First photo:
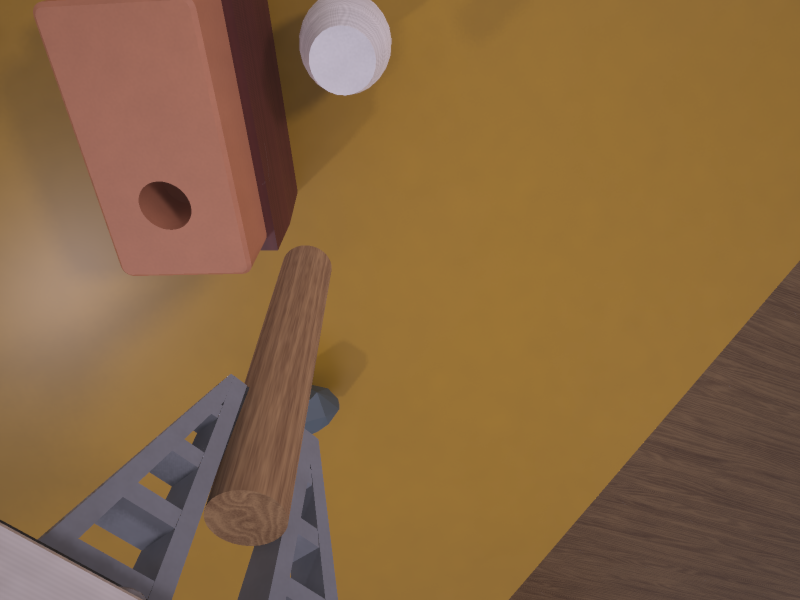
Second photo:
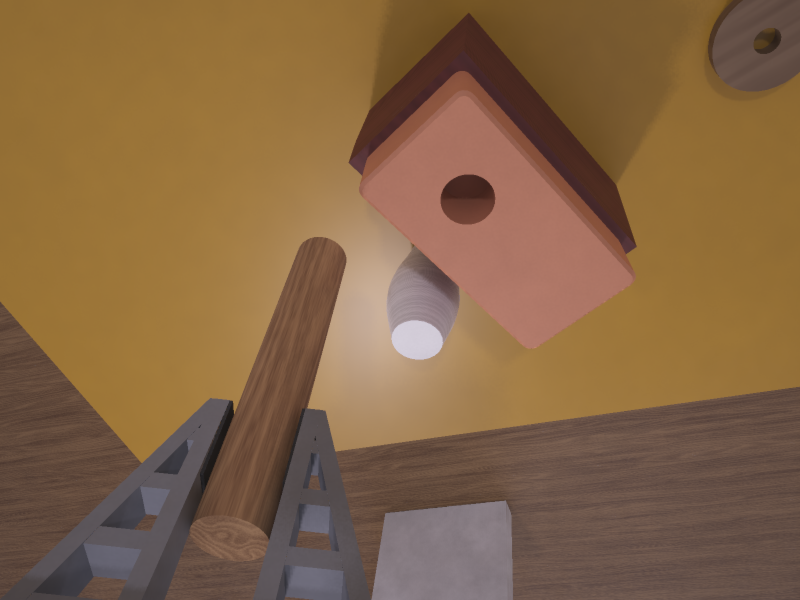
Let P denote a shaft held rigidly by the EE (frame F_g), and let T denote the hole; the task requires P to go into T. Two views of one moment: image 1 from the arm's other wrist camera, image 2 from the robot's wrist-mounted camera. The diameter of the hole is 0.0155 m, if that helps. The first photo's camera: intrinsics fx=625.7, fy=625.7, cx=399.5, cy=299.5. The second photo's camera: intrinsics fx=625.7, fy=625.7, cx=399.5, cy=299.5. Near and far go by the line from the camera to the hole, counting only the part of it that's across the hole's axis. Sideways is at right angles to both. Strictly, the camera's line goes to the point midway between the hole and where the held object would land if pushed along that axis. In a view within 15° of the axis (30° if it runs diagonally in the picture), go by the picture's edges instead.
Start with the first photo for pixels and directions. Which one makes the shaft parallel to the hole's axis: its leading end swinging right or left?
Right

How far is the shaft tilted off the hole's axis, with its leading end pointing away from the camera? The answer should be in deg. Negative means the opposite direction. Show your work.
Leading end at (307, 267)
50 mm back along its center line: (281, 372)
If it were straight, that would be at (268, 378)
The difference has a component of 10.8 px towards the camera
At about 3.37 px/mm, that's 10.8 / 3.37 = 3.2 mm
Its back end leans asin(3.2 / 50) = 4° that way, so its leading end points away from the camera
Answer: +4
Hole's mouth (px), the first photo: (165, 206)
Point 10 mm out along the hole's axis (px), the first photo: (151, 221)
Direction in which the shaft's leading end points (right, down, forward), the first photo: [-0.01, -0.52, 0.85]
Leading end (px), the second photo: (322, 257)
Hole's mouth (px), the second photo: (467, 200)
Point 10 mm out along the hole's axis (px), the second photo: (469, 215)
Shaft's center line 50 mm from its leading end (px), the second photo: (282, 378)
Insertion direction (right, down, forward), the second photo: [0.06, -0.55, 0.83]
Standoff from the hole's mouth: 6.7 mm
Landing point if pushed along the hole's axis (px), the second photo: (325, 246)
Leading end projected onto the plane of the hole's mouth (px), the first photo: (311, 256)
